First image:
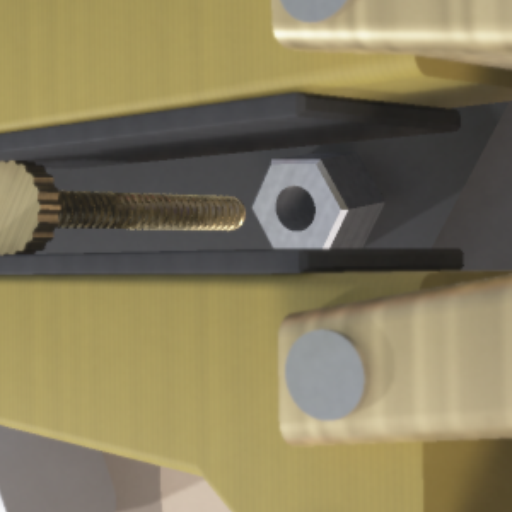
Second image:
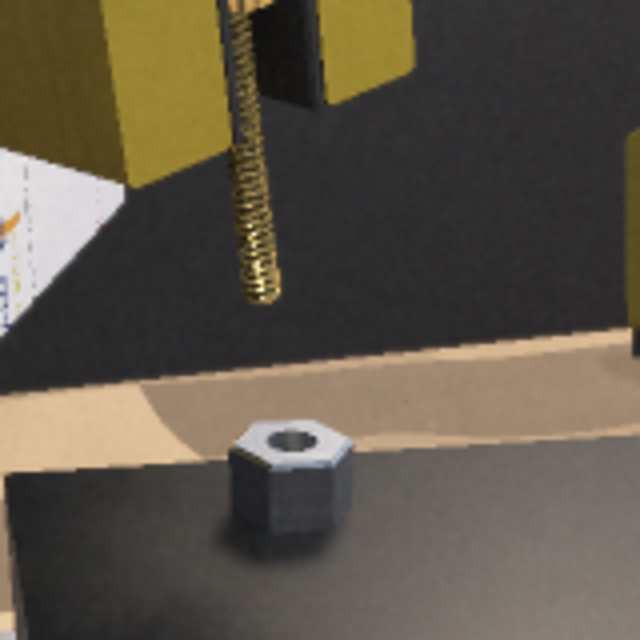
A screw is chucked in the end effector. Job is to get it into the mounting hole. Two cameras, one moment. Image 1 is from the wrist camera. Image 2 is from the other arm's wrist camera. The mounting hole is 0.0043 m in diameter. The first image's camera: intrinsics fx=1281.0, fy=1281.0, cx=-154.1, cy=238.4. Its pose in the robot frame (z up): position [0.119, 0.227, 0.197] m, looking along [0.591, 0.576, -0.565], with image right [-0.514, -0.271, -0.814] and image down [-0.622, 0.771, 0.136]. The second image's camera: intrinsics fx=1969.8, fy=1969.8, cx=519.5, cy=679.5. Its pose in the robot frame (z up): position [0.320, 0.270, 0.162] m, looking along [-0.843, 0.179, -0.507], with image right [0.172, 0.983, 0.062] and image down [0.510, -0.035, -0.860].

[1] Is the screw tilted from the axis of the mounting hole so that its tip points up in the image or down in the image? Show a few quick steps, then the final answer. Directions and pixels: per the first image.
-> Tip at (232, 213)
20 mm back along its center line: (62, 209)
If it were straight, that would be at (65, 245)
The difference has a component of 36.2 px up in the image
At about 13.01 px/mm, that's 36.2 / 13.01 = 2.8 mm
Its tail end leans asin(2.8 / 20) = 8° that way, so its tip points down in the image
So: down
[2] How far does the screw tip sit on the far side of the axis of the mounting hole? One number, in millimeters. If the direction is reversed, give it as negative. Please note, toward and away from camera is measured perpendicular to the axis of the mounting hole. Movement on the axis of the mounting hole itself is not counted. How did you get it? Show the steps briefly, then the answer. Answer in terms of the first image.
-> The first image: tip at (232, 213), mounting hole at (295, 208)
The second image: tip at (262, 296), mounting hole at (291, 441)
Let g be the gap along the axis, d the offset away from the first image's camera, and s the offset downward in the first image
s ≈ -0.7 mm
In the first image it looks 5.0 mm out along the axis: 0.59 g + 0.81 d = 5.0
In the second image it looks 11.4 mm out along the axis: 0.91 g - 0.25 d + 0.32 s = 11.4
Solving: g = 12.1 mm, d = -2.6 mm
So: -2.6
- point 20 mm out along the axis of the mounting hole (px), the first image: (148, 237)
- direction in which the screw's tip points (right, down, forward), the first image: [0.82, 0.00, 0.57]
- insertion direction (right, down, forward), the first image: [0.81, -0.14, 0.56]
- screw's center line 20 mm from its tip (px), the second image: (233, 48)
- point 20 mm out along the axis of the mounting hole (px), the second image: (292, 203)
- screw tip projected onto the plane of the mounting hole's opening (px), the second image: (262, 435)
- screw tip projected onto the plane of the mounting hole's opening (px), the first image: (317, 197)
